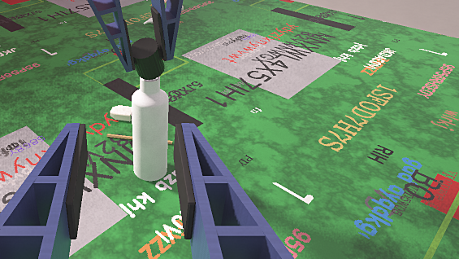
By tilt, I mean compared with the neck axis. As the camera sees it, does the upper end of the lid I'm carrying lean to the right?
No
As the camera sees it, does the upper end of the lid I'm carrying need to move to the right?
Yes
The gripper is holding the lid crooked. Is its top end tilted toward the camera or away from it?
toward
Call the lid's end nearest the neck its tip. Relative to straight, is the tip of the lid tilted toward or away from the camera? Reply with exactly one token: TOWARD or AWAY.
AWAY
